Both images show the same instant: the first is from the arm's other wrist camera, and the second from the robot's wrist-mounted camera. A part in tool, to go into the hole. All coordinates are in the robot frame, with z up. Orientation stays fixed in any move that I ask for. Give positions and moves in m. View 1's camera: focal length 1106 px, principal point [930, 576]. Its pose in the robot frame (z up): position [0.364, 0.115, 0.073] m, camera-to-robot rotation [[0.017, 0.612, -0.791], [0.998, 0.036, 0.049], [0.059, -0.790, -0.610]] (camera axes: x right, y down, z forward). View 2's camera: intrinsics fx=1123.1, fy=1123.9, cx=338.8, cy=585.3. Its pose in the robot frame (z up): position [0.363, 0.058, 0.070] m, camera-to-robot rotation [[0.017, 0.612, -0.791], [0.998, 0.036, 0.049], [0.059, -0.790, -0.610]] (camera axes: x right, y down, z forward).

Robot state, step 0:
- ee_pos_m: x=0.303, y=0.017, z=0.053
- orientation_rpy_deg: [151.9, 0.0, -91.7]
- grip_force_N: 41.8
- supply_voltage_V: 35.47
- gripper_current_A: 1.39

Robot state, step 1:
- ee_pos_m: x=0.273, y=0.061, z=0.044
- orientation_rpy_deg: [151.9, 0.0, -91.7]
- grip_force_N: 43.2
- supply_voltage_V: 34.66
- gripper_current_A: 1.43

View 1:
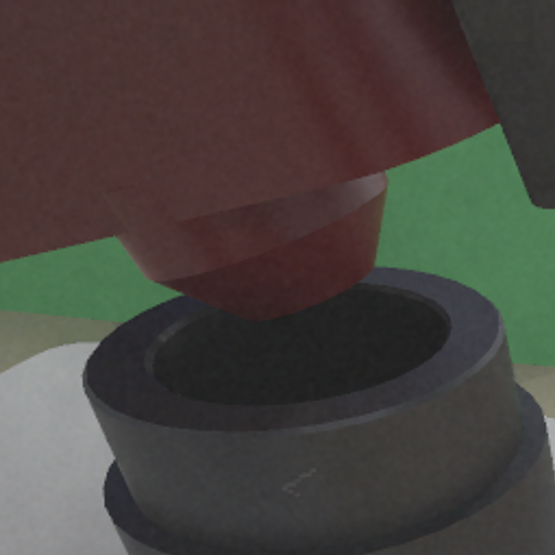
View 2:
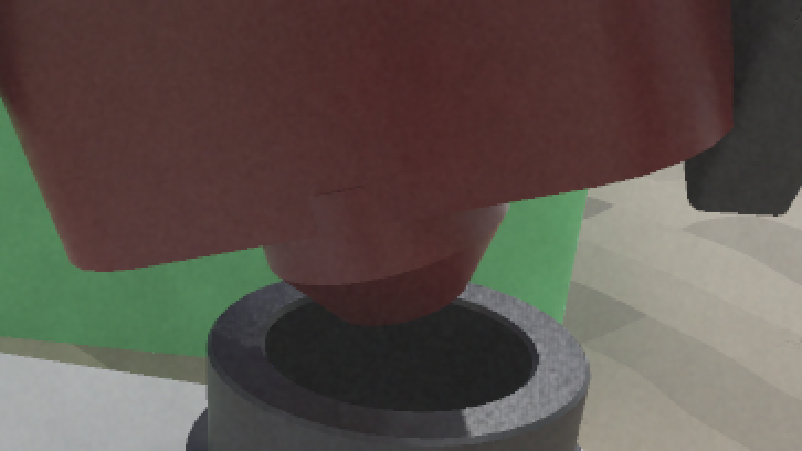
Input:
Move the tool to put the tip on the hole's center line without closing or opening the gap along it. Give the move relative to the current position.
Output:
x=0.003, y=0.000, z=0.000

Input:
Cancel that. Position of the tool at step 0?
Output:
x=0.303, y=0.017, z=0.053
